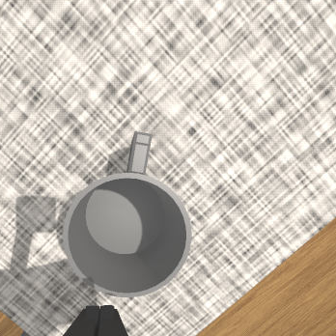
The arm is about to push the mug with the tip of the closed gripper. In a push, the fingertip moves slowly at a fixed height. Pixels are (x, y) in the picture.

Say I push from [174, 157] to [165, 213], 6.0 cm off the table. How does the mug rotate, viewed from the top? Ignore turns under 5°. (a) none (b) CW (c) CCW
b
